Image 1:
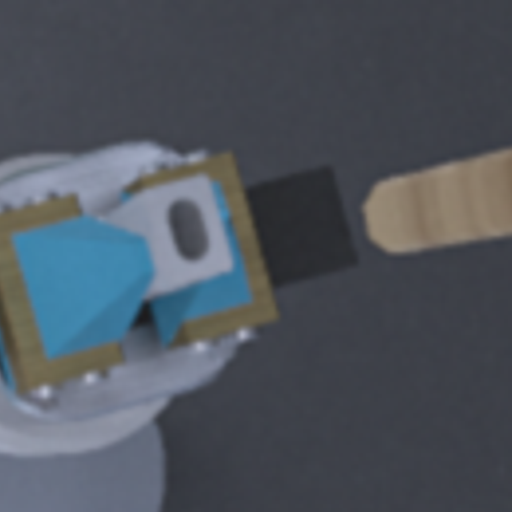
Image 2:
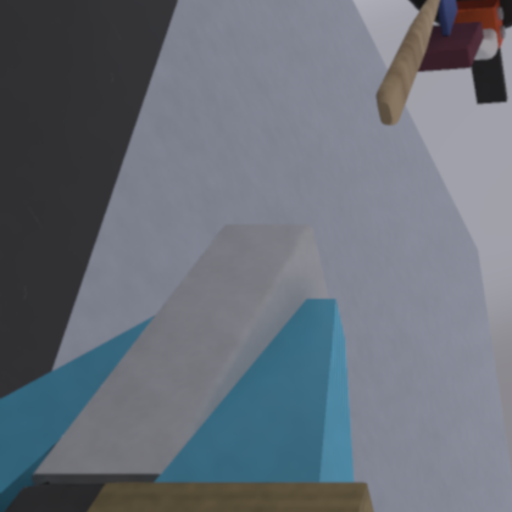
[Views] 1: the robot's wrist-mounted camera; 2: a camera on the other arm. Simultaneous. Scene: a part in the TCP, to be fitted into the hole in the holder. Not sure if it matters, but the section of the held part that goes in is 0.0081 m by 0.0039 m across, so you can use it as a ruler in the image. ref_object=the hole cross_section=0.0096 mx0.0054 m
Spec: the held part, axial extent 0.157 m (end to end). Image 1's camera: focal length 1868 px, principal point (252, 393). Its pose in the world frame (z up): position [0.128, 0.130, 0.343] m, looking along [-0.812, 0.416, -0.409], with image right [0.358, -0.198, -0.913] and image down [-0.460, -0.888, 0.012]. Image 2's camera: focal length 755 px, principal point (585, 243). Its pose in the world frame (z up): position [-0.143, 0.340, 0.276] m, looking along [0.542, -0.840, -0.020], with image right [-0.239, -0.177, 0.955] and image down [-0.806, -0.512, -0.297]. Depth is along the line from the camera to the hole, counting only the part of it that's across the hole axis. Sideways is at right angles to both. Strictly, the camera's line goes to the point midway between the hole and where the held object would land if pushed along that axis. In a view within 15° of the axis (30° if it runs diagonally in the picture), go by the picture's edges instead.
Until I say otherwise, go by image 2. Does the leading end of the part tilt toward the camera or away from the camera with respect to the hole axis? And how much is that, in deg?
toward, 5.1°

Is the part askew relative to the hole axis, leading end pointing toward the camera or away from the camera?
toward

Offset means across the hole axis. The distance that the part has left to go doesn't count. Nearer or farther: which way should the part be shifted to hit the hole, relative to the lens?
Nearer

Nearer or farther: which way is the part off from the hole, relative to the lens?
Farther
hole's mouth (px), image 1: (188, 230)
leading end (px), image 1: (376, 220)
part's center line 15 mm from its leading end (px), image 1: (435, 207)
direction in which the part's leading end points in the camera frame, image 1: [-0.36, 0.00, 0.93]
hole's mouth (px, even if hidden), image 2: (280, 275)
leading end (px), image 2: (384, 113)
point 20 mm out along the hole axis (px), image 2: (328, 194)
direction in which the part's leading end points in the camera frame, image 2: [0.08, 0.50, -0.86]
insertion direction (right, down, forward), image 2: [0.00, 0.54, -0.84]
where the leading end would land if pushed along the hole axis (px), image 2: (265, 325)
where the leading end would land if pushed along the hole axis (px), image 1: (225, 274)
